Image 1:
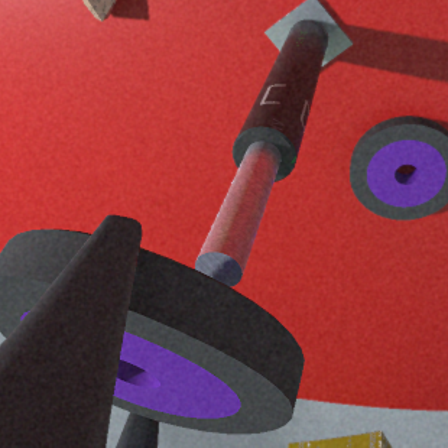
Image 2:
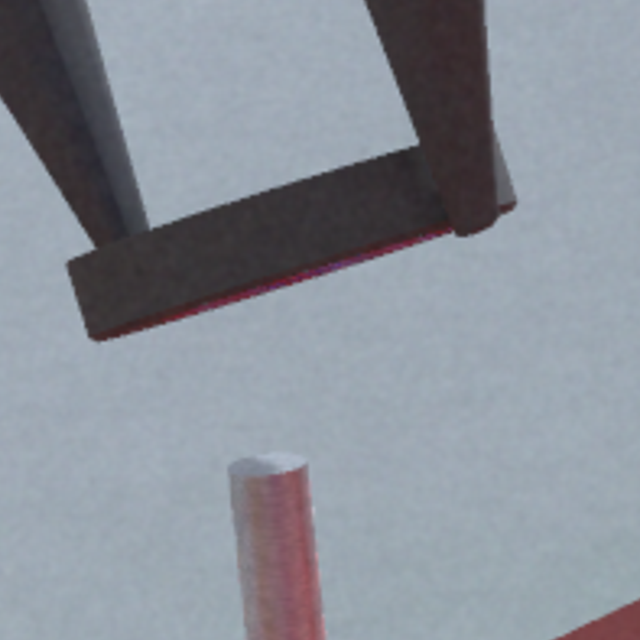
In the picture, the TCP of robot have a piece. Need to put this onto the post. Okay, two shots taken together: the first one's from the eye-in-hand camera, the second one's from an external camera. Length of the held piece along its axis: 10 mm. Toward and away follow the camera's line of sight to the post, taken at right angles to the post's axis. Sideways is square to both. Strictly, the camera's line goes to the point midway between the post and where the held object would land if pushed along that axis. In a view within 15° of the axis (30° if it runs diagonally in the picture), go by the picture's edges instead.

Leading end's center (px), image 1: (147, 323)
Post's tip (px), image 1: (218, 270)
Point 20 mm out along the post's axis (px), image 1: (189, 340)
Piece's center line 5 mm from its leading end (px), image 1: (136, 348)
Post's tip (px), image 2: (267, 464)
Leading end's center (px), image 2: (305, 276)
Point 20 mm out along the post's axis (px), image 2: (249, 298)
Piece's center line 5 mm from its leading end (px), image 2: (292, 235)
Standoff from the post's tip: 21 mm
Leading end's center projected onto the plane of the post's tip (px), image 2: (324, 451)
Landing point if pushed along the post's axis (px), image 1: (184, 252)
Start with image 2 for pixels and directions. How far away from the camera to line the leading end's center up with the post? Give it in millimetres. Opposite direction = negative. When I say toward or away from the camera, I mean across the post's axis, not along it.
-3
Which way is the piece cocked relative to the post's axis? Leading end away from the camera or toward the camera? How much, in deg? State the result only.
Toward, 13.9°
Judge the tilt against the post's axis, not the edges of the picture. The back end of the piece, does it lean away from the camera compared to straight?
Yes
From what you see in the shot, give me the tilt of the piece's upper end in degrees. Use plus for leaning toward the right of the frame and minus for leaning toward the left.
-11.4°
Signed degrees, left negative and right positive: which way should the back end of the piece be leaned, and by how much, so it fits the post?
+11.4°
